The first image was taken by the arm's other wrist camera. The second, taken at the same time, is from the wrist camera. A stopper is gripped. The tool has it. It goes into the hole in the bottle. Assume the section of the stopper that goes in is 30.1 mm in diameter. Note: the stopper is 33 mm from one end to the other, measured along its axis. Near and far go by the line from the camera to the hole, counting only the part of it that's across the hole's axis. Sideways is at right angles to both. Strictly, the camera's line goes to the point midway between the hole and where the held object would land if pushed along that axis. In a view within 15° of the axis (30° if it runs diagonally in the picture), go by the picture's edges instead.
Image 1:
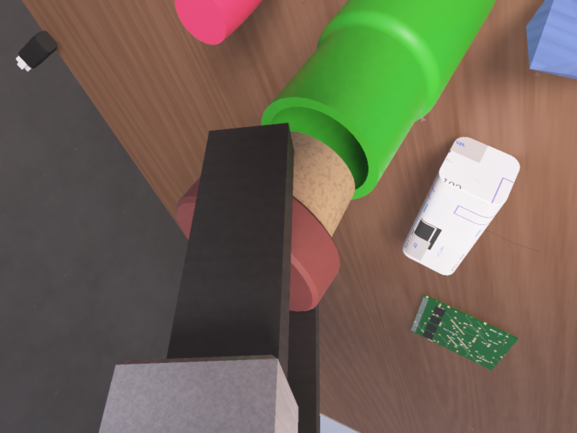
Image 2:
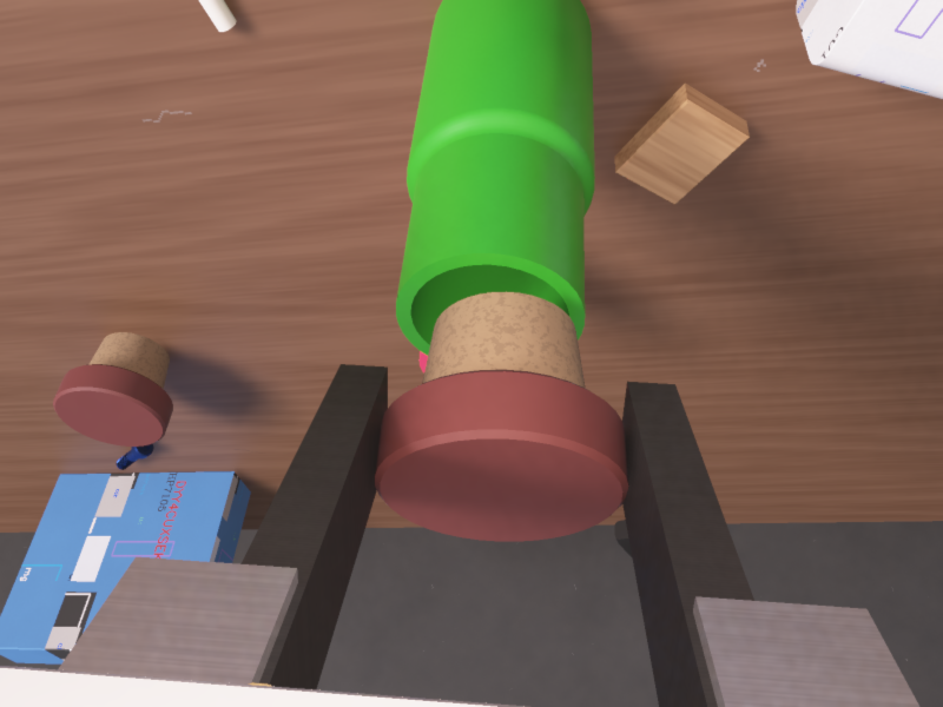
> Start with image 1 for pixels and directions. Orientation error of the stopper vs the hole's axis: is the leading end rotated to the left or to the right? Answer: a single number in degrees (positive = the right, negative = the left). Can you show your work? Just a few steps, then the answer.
Leading end at (311, 169)
10 mm back along its center line: (292, 195)
If it were straight, that would be at (293, 195)
The difference has a component of 0.9 px to the left
At about 3.79 px/mm, that's 0.9 / 3.79 = 0.2 mm
Its tail end leans asin(0.2 / 10) = 1° that way, so its leading end points to the right
Answer: +1
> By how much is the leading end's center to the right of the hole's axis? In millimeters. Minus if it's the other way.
+1.4
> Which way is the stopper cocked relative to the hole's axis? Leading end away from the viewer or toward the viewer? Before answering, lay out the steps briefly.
If it were straight, the stopper would be seen about 55° from end-on
It's seen about 58° from end-on
Its tail end leans 58 - 55 = 3° away from the viewer, so its leading end points toward the viewer
Answer: Toward
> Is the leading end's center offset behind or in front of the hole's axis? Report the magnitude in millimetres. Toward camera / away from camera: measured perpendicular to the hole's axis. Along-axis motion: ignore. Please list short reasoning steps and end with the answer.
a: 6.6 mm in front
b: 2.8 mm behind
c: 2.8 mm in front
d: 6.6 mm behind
Image 1: leading end at (311, 169), hole at (317, 152)
Image 2: leading end at (504, 336), hole at (489, 319)
Let g be the gap along the axis, d the offset away from image 1's camera, and s the offset to the right in image 1
s ≈ 1.4 mm
In image 1 it looks 4.7 mm out along the axis: 0.8 g + 0.59 d = 4.7
In image 2 it looks 3.1 mm across the axis (right is positive): 0.88 d + 0.48 s = 3.1
Solving: g = 3.8 mm, d = 2.8 mm
Answer: b
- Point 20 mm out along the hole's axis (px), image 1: (279, 204)
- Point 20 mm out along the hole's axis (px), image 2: (482, 406)
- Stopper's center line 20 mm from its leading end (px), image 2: (502, 429)
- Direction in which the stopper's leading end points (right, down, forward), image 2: [0.04, -0.83, 0.56]
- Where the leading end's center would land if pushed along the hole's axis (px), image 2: (505, 320)
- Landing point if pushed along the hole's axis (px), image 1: (318, 160)
